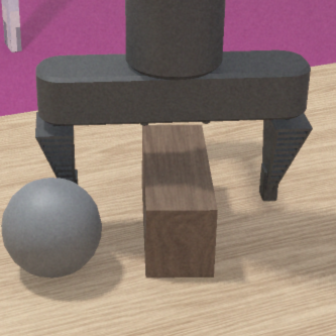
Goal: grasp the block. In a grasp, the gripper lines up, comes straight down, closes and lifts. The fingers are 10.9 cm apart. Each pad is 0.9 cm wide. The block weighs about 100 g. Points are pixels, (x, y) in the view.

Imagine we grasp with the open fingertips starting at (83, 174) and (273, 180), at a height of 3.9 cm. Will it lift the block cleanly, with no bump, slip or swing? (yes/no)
yes
